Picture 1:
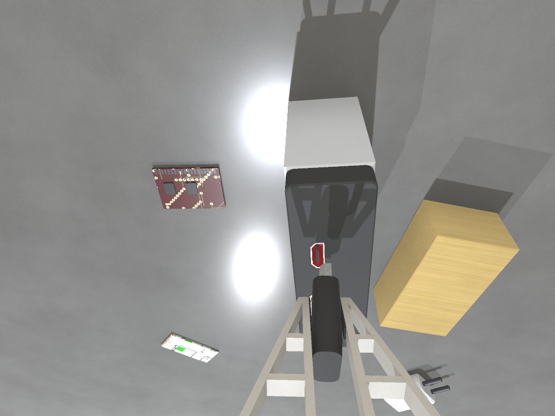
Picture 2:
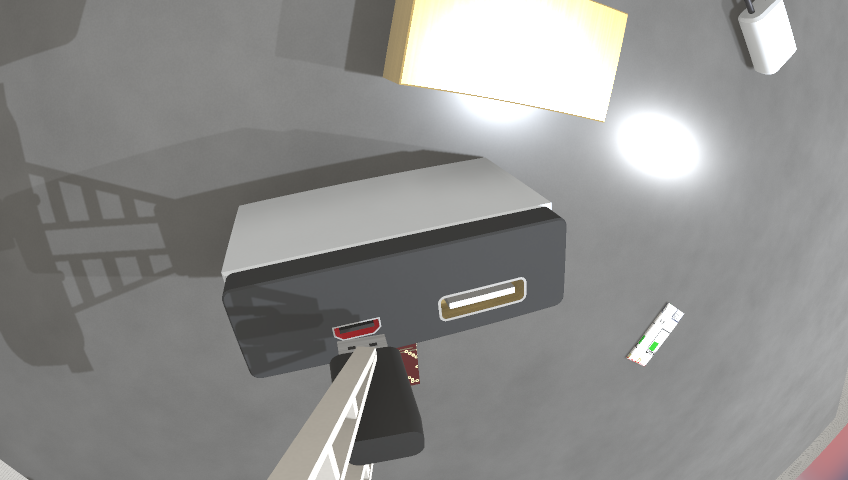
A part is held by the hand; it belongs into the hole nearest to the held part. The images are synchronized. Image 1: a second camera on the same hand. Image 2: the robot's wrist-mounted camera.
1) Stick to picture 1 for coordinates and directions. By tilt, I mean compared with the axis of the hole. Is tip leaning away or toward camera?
away
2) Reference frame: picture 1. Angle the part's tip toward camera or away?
toward
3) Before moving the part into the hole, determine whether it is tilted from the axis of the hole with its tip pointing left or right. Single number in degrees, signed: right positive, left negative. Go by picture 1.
1.7
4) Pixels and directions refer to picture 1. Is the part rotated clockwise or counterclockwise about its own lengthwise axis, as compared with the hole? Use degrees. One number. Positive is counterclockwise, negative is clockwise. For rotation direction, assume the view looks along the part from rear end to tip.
-3.8
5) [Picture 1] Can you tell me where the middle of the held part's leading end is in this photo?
(324, 274)
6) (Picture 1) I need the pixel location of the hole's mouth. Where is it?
(317, 255)
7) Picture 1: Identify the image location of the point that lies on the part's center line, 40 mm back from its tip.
(326, 366)
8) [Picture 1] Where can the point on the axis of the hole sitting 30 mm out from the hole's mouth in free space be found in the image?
(320, 315)
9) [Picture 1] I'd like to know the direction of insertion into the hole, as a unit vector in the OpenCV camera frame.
[0.05, -0.63, 0.77]
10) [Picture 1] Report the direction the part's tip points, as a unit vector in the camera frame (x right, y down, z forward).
[0.08, -0.61, 0.79]
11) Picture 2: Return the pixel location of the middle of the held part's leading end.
(361, 343)
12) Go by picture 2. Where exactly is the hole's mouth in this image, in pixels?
(357, 329)
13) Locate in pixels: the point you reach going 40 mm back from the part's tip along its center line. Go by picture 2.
(385, 448)
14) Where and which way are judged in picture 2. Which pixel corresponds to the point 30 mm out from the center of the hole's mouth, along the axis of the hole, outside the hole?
(374, 393)
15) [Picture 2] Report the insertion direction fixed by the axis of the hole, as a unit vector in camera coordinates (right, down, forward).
[-0.27, -0.41, 0.87]
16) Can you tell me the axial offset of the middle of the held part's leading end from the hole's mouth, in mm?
11 mm
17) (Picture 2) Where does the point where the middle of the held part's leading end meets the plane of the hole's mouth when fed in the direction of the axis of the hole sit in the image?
(356, 323)
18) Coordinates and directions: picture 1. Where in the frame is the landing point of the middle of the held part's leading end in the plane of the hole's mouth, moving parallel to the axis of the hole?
(323, 255)
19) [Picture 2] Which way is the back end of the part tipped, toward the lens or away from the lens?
Away from the lens
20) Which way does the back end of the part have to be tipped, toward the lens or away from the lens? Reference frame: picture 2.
Toward the lens
